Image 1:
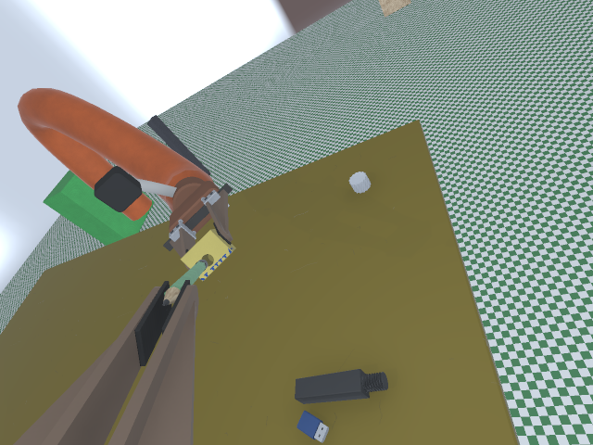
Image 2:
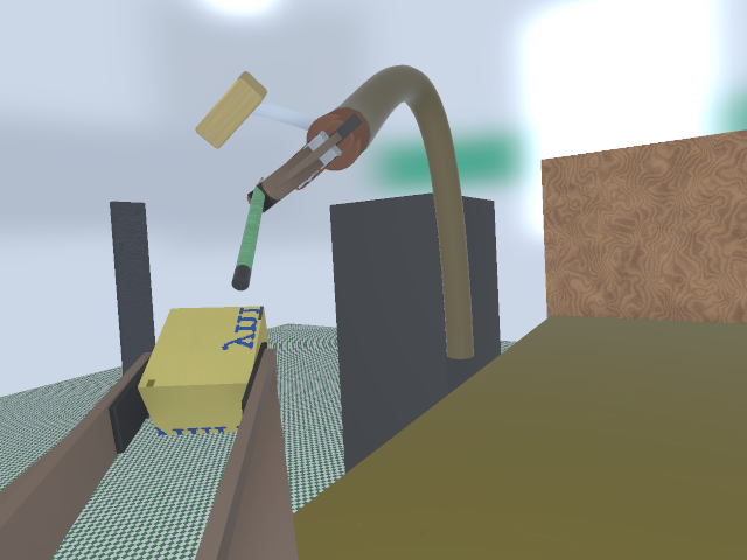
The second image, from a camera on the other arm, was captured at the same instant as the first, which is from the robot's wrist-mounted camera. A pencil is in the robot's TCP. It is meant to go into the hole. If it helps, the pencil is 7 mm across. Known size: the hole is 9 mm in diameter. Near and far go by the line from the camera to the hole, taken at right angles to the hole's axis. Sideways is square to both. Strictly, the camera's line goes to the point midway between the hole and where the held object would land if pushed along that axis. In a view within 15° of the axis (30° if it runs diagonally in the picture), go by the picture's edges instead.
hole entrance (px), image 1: [207, 260]
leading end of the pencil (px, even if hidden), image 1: [202, 264]
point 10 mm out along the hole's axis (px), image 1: [205, 262]
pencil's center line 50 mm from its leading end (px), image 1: [190, 277]
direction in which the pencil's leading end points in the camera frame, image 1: [-0.14, 0.04, 0.99]
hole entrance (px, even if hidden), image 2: [230, 336]
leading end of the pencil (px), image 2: [240, 285]
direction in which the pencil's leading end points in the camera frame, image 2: [0.12, 0.56, -0.82]
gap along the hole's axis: 28.9 mm
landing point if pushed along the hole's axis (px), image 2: [226, 338]
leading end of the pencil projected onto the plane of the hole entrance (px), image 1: [209, 259]
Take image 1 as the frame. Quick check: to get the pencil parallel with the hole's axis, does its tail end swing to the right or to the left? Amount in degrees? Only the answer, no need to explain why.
left, 3.2°
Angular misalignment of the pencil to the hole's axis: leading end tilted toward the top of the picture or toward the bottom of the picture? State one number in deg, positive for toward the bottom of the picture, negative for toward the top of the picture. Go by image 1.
0.1
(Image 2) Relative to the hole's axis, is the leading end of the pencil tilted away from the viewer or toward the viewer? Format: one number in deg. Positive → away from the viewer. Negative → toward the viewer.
-2.8
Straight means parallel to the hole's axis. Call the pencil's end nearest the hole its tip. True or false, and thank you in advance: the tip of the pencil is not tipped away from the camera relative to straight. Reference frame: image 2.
True
